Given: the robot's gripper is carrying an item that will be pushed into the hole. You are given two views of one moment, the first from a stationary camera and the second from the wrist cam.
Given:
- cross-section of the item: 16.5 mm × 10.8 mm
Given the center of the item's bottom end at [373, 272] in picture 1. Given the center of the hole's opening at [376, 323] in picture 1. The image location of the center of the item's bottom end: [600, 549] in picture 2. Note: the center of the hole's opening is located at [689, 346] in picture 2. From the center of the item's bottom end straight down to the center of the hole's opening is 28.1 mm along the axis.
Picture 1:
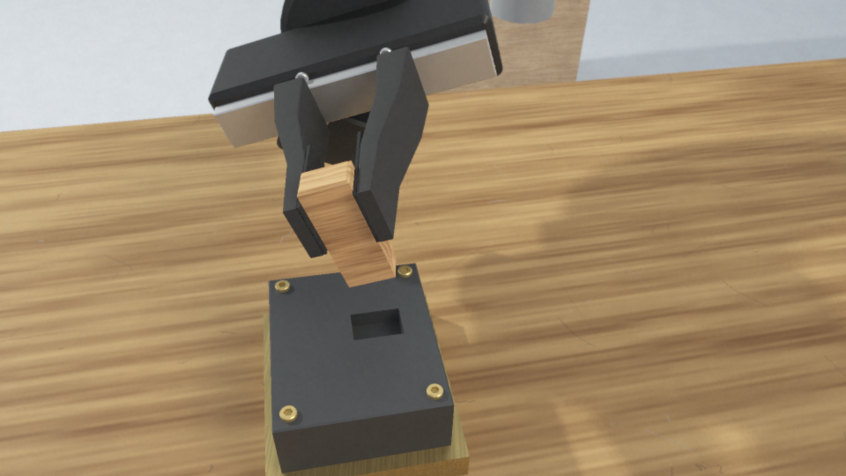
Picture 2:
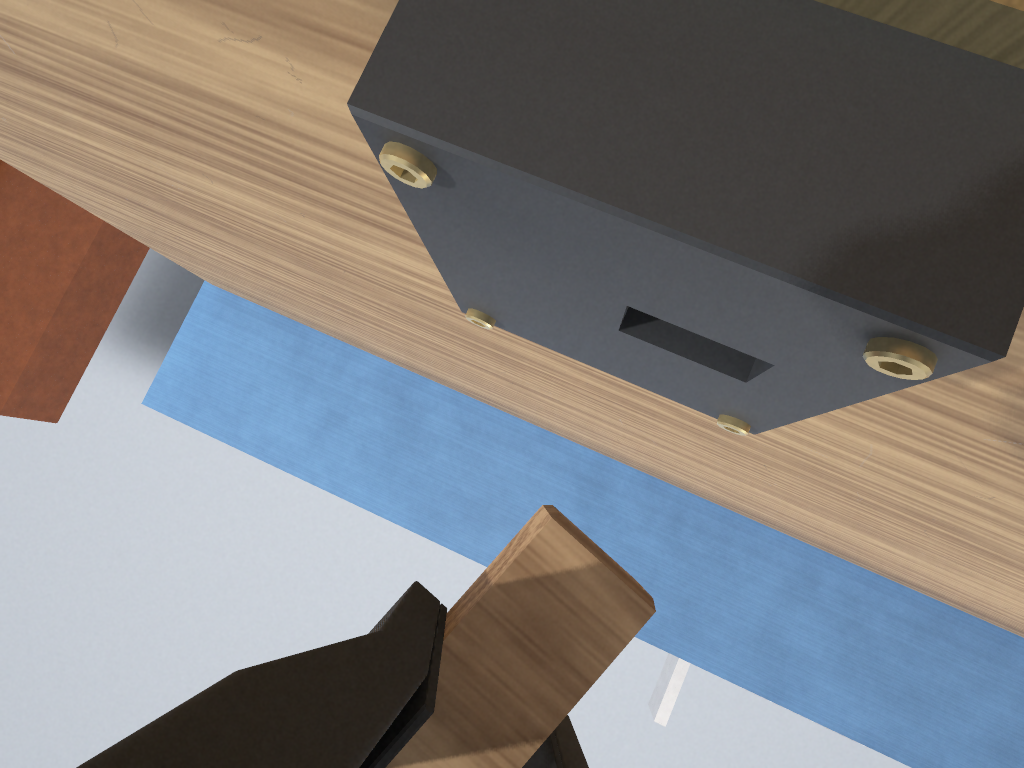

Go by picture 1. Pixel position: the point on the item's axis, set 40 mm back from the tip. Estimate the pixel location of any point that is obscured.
[328, 186]

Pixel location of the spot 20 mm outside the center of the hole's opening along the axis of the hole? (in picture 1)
[375, 285]

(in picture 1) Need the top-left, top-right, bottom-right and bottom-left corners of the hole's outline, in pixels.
[350, 314], [398, 308], [404, 333], [353, 340]

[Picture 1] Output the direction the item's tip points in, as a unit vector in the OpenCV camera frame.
[0.29, 0.68, 0.67]

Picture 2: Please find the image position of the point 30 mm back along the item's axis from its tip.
[439, 734]

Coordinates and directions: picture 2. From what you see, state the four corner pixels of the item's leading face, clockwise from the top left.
[552, 505], [635, 579], [653, 598], [561, 515]

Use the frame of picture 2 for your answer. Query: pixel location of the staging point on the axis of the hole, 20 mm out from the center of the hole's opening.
[629, 491]

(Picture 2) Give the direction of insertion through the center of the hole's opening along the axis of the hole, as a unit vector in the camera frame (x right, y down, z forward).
[0.41, -0.91, 0.11]

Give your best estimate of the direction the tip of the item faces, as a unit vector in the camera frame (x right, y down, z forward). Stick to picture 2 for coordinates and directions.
[0.67, -0.74, 0.06]

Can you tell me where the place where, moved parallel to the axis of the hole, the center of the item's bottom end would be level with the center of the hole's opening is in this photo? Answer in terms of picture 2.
[684, 347]

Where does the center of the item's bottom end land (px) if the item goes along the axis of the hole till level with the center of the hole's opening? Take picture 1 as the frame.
[376, 327]

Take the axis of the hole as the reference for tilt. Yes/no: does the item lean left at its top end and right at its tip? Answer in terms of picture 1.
yes

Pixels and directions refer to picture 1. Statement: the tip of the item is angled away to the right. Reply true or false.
true

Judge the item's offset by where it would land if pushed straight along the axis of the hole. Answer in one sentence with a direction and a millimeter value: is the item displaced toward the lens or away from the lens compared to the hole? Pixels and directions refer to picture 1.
It is displaced 2 mm toward the lens.

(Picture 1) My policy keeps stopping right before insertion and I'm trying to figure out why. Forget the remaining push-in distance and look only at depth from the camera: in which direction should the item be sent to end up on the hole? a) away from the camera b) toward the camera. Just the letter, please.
a

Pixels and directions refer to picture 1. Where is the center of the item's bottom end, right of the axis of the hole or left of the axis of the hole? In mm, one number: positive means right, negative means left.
0

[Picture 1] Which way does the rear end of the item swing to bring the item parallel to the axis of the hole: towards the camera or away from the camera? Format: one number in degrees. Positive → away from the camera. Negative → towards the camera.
2

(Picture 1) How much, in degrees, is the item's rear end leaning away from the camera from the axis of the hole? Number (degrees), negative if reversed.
-2

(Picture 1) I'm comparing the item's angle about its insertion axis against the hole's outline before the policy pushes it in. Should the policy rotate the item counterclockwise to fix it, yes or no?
Yes.

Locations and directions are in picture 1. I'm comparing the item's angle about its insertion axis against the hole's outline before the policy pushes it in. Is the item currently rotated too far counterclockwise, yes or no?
No.

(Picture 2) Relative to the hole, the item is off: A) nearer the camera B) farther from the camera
B

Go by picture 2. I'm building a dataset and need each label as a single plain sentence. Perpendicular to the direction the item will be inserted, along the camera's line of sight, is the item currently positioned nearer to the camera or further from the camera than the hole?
It is positioned further from the camera.

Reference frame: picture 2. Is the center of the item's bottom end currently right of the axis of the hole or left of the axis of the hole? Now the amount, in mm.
left, 1 mm

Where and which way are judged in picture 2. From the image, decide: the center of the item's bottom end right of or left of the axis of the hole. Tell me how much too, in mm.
left, 1 mm
